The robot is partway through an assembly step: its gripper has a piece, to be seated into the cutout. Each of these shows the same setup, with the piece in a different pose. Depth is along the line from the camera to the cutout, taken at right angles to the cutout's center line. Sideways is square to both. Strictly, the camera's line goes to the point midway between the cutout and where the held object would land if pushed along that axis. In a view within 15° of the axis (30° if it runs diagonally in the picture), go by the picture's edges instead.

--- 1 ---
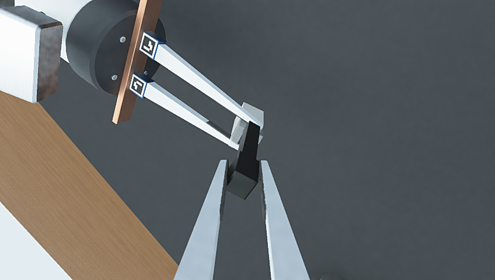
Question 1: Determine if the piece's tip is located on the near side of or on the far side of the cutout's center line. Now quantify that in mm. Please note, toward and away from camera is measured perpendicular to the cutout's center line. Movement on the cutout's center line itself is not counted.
13.5 mm to the near side
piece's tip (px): (251, 128)
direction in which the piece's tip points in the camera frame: [0.10, -0.46, 0.88]
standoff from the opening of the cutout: 3.3 mm

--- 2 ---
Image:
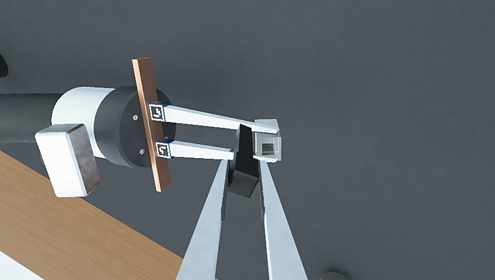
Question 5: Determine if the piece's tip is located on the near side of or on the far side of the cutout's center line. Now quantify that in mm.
18.1 mm to the near side
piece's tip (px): (243, 131)
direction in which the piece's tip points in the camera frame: [-0.01, -0.42, 0.91]
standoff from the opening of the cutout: 6.3 mm

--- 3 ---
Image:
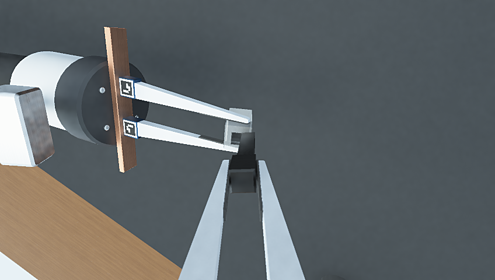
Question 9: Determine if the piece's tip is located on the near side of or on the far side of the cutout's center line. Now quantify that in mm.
1.8 mm to the near side
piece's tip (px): (248, 138)
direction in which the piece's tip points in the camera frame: [0.05, -0.31, 0.95]
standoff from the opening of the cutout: 1.7 mm

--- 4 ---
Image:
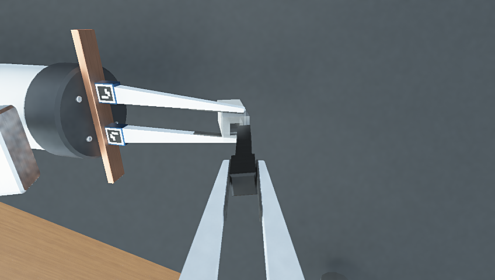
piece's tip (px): (244, 131)
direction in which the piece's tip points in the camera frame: [-0.01, -0.42, 0.91]
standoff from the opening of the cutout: 7.4 mm

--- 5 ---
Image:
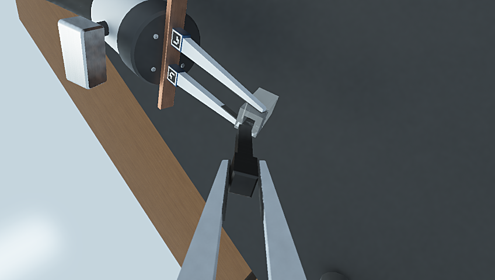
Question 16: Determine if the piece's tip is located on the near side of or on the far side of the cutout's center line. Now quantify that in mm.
5.6 mm to the near side
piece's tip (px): (243, 131)
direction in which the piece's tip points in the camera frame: [-0.01, -0.42, 0.91]
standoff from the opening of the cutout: 19.6 mm
